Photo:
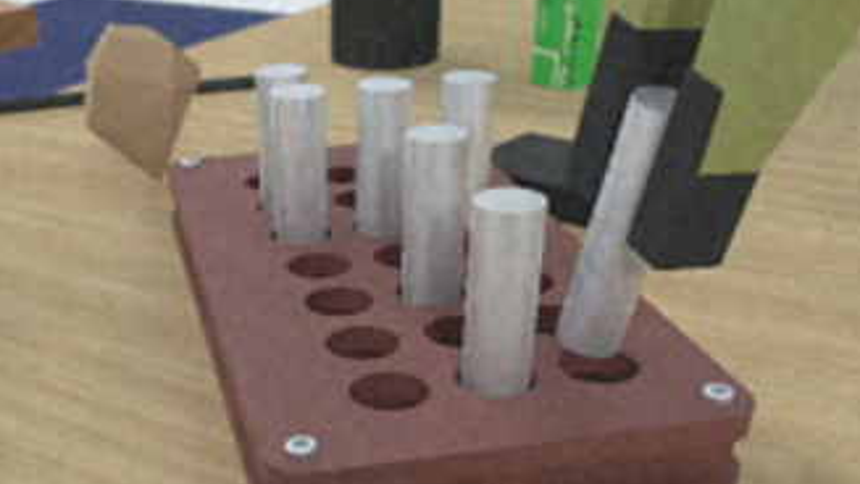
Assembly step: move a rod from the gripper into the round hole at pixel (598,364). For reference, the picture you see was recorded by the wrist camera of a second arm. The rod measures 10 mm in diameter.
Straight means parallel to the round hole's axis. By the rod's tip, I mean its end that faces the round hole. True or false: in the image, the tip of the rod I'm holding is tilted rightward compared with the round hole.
False

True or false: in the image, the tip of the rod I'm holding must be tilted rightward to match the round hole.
True

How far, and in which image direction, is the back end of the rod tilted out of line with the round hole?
10.0° to the right

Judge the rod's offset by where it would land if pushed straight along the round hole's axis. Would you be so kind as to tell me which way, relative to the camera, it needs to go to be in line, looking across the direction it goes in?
Toward the camera

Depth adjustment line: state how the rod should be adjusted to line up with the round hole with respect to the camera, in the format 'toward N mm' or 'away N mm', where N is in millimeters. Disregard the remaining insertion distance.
toward 6.3 mm

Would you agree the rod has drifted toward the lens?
No

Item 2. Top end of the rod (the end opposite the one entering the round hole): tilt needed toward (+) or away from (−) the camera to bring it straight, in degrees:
-5.4°

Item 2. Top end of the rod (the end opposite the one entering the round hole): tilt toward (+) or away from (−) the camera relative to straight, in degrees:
5.4°

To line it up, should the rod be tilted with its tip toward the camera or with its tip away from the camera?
Tilt it 5.4° with its tip toward the camera.

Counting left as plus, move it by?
-2.1 mm

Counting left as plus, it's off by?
2.1 mm
